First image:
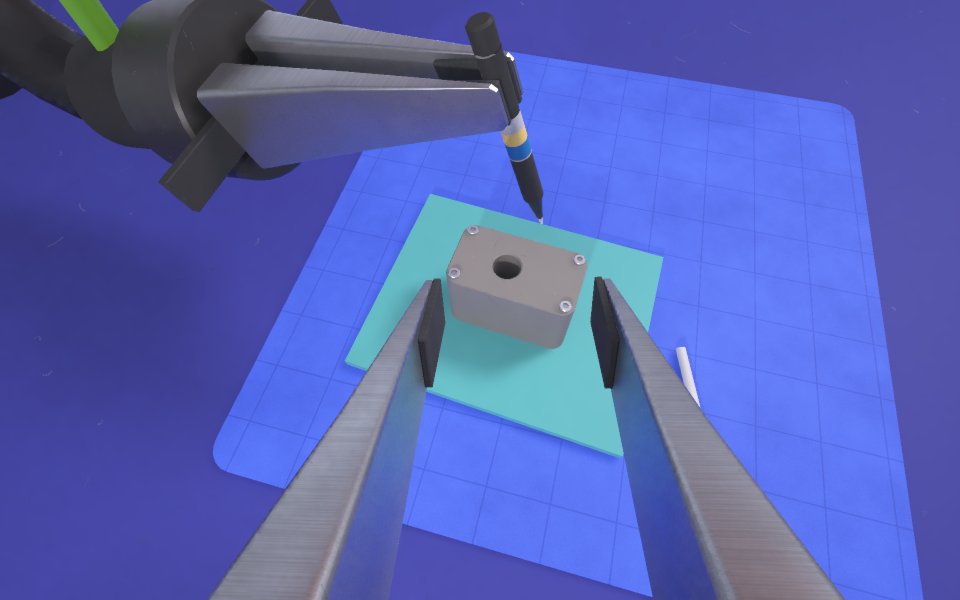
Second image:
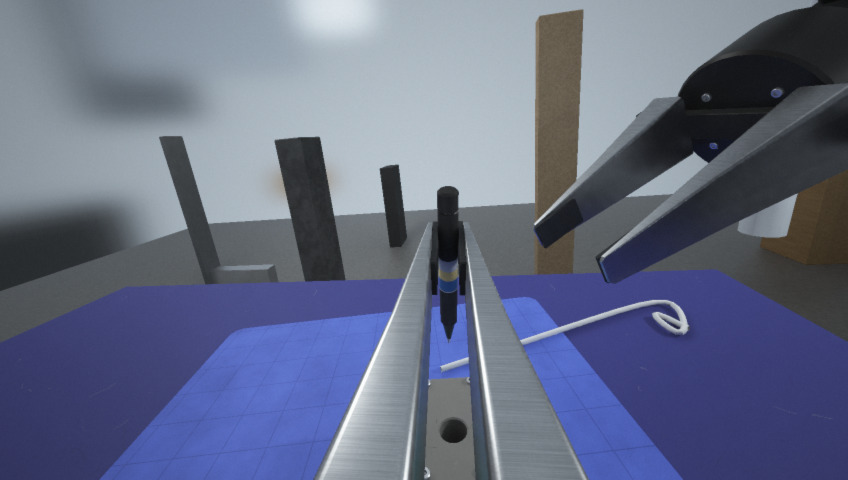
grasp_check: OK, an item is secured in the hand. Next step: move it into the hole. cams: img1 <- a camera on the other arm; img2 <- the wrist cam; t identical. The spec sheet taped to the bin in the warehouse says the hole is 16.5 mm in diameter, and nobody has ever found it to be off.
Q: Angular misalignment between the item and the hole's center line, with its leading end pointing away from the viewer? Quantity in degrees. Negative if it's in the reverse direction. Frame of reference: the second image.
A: 17
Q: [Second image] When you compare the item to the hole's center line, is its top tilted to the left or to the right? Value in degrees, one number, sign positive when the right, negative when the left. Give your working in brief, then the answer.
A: Leading end at (448, 342)
50 mm back along its center line: (448, 279)
If it were straight, that would be at (442, 265)
The difference has a component of 4.5 px to the right
At about 1.87 px/mm, that's 4.5 / 1.87 = 2.4 mm
Its top leans asin(2.4 / 50) = 3° that way, so its leading end points to the left
=> 3
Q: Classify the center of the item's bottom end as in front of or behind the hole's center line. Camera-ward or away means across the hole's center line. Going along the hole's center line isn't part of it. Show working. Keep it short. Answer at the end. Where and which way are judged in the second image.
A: The second image: leading end at (448, 342), hole at (453, 429)
The first image: leading end at (542, 223), hole at (506, 266)
Let g be the gap along the axis, d the offset away from the second image's camera, and s the offset to the right in the second image
s ≈ 1.9 mm
In the second image it looks 44.8 mm out along the axis: 0.67 g + 0.74 d = 44.8
In the first image it looks 15.1 mm across the axis (right is positive): 0.97 d - 0.23 s = 15.1
Solving: g = 49.2 mm, d = 16.0 mm
=> Behind
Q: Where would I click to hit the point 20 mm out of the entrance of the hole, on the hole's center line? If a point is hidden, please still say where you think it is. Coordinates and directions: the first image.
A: (508, 246)
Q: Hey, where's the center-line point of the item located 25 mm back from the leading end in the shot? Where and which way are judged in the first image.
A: (530, 187)
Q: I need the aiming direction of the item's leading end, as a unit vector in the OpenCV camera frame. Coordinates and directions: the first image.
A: [0.30, 0.49, 0.82]
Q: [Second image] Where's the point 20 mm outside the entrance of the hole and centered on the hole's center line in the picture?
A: (450, 402)
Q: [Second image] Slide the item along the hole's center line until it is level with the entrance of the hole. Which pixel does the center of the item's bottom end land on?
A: (454, 408)
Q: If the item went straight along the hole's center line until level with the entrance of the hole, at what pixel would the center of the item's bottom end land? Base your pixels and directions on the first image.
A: (532, 276)
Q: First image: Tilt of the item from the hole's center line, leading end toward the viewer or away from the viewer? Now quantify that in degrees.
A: 0 degrees
